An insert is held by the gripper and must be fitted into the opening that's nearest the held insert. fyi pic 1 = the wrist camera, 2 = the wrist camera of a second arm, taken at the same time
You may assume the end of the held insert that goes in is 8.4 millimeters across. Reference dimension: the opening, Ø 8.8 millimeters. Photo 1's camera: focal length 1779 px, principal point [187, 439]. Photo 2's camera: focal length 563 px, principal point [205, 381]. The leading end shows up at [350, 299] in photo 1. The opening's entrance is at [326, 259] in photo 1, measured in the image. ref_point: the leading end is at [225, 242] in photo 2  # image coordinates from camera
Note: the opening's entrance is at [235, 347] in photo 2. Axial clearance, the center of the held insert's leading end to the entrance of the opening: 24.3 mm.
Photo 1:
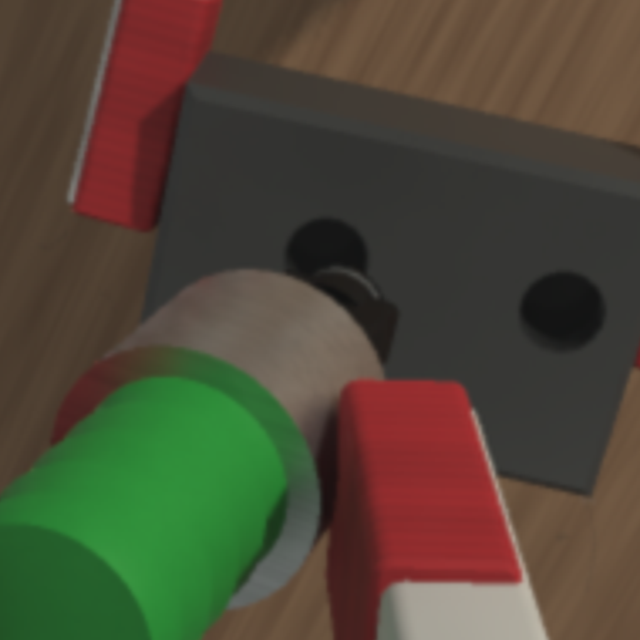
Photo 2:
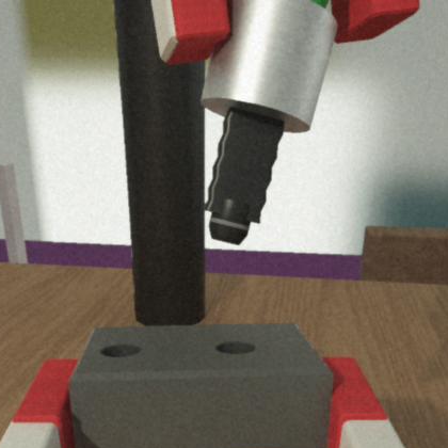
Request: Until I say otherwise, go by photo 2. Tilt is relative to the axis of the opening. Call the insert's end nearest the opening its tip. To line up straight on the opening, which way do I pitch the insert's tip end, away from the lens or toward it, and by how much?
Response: Away from the lens, 7°
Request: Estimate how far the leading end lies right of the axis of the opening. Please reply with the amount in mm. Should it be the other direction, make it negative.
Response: -2.4
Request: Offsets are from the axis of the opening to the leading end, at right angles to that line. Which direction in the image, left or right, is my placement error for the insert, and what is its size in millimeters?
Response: Left, 2.4 mm
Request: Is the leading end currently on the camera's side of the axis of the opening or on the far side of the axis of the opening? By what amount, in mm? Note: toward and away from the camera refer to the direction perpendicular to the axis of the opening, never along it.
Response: 4.2 mm to the camera's side
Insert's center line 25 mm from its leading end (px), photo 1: [260, 396]
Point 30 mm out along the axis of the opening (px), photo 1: [308, 350]
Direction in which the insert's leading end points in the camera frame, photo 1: [0.38, -0.39, 0.84]
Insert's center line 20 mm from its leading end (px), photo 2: [249, 141]
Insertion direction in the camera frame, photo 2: [0.01, 0.93, 0.37]
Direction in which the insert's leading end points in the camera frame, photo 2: [-0.23, 0.94, 0.26]
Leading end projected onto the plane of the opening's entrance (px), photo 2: [224, 353]
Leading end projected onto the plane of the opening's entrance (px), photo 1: [359, 230]
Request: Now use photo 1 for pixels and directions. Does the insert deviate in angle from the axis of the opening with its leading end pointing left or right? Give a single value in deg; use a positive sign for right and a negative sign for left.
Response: 15
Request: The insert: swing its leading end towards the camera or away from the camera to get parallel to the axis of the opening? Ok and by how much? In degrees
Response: 4° away
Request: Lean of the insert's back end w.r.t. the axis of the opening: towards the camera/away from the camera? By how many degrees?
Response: 4° away
